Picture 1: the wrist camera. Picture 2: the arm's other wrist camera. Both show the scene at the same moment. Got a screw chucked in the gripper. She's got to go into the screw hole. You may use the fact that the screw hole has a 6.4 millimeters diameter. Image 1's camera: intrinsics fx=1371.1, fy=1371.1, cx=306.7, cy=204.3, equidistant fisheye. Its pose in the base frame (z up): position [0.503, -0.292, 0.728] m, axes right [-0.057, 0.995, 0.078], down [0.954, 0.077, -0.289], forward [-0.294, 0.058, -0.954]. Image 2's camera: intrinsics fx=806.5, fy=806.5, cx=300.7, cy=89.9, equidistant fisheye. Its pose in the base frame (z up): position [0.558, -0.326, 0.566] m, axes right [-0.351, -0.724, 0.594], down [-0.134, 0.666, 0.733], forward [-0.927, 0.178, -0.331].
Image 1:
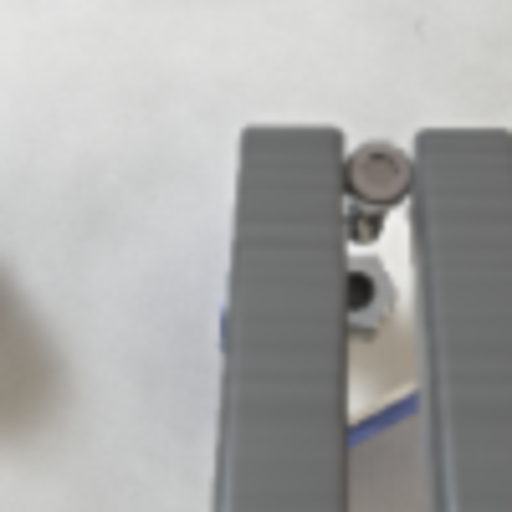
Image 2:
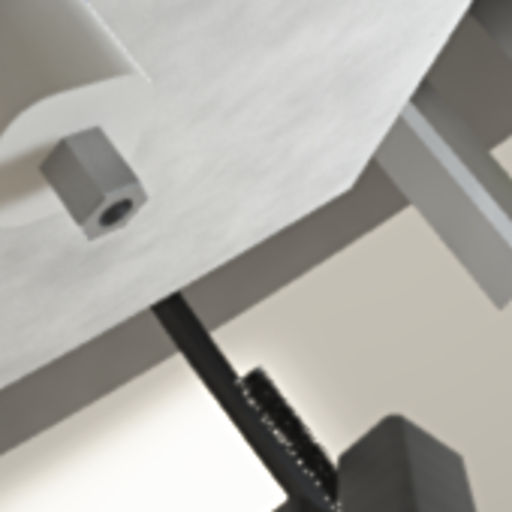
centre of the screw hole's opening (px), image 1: (355,290)
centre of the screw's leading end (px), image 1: (362,229)
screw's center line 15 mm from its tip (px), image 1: (371,200)
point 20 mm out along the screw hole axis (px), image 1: (359,264)
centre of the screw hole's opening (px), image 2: (115,213)
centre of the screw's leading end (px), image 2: (248,374)
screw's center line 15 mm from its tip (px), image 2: (312,455)
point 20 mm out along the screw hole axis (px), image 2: (190,312)
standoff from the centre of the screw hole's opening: 3.2 cm
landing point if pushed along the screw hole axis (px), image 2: (123,213)
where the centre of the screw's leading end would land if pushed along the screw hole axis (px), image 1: (355,277)

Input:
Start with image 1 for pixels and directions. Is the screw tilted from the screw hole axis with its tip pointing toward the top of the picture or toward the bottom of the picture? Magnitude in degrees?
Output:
0°

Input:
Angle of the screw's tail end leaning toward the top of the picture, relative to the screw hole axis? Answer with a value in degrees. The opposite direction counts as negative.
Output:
0

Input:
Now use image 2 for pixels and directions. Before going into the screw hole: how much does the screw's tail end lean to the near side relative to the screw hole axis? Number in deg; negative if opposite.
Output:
-1

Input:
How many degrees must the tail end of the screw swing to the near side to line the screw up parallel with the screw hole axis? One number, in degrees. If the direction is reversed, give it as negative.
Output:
1
